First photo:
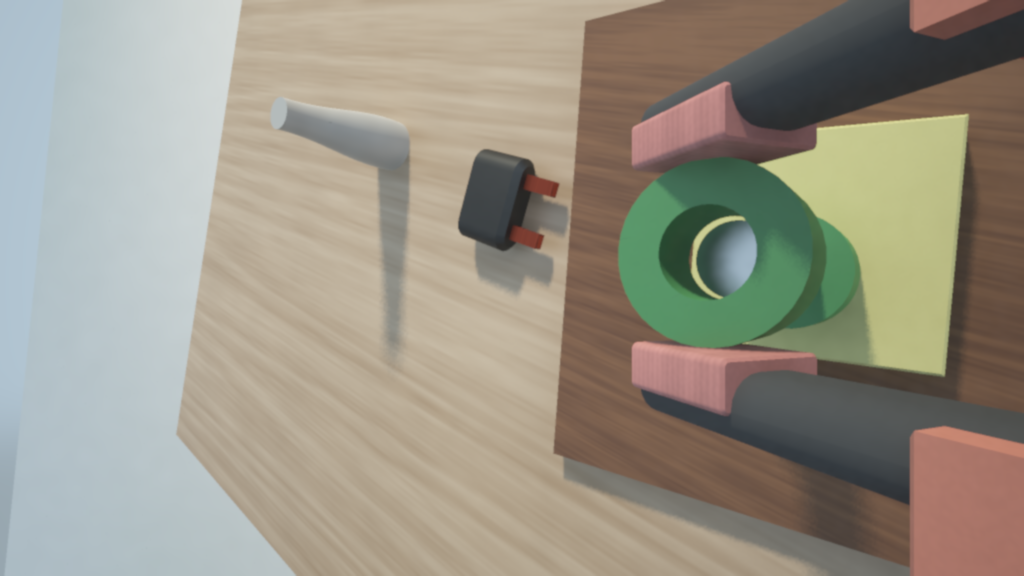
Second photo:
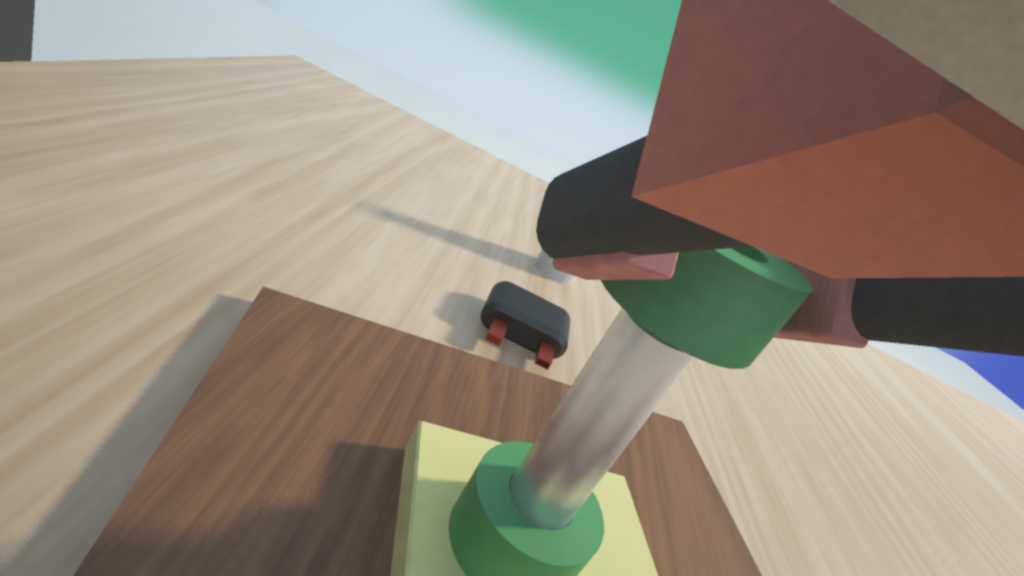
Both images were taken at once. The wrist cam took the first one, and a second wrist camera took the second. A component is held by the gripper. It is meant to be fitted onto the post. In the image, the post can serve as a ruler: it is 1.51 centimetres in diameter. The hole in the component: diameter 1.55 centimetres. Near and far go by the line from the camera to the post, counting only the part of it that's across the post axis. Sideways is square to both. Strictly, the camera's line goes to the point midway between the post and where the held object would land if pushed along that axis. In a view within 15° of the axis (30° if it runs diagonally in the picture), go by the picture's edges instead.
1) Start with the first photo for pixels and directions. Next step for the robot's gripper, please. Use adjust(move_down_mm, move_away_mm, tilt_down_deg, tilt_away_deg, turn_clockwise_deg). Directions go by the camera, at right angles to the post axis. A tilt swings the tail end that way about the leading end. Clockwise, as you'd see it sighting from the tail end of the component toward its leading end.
adjust(0.1, 0.2, 0, 0, 0)
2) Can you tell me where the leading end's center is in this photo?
x=731, y=258
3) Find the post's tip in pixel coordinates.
x=735, y=259
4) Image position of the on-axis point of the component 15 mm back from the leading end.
x=705, y=252
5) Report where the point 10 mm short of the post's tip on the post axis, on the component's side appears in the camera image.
x=719, y=256
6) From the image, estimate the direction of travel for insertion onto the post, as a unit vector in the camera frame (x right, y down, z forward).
[0.60, 0.02, 0.80]
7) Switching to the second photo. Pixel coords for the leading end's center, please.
x=673, y=309
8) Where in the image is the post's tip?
x=661, y=325
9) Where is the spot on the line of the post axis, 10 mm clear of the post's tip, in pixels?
x=693, y=279
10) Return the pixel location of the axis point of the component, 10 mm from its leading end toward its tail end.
x=706, y=263
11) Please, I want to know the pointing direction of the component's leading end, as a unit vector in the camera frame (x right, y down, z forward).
[-0.44, 0.80, 0.41]
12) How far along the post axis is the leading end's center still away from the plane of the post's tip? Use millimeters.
3.6 mm
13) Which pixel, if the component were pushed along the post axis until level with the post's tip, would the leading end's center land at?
x=662, y=325
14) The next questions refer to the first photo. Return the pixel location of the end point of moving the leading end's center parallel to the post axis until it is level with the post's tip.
x=736, y=259
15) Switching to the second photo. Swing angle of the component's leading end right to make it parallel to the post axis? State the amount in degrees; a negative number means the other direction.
0
